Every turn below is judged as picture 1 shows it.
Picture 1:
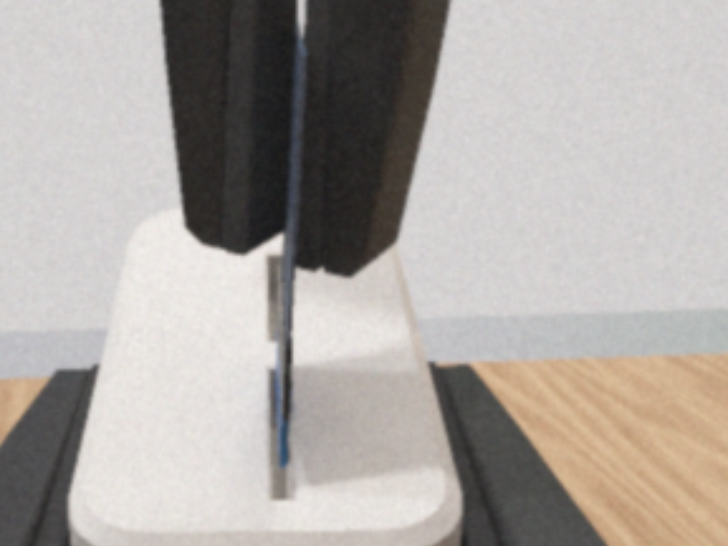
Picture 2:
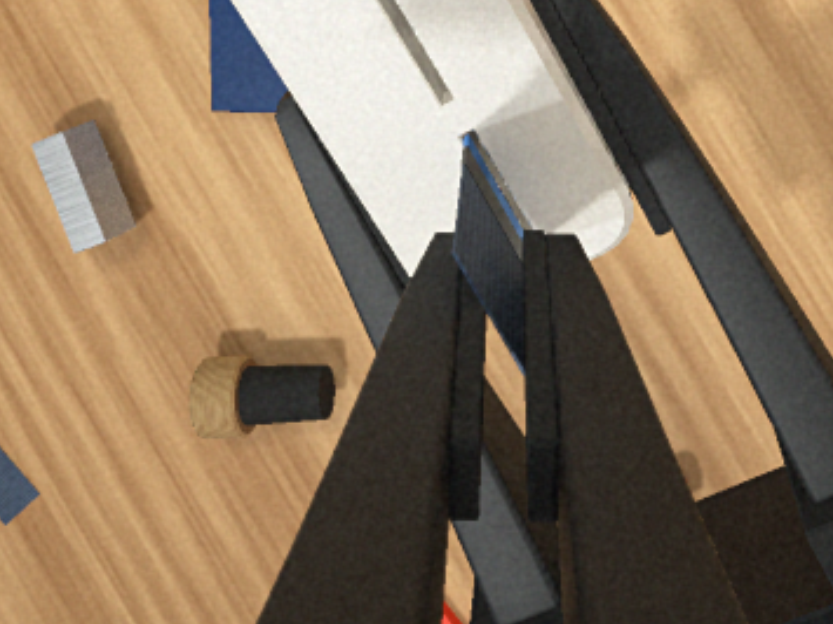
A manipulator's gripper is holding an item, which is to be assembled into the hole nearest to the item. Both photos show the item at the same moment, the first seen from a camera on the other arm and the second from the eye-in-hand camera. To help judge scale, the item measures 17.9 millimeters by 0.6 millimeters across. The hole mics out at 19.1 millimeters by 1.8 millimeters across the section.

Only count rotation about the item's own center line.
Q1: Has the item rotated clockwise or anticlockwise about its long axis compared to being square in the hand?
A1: Anticlockwise
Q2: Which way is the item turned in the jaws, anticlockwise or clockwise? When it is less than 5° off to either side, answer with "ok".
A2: Anticlockwise
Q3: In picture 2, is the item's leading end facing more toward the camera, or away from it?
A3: Away
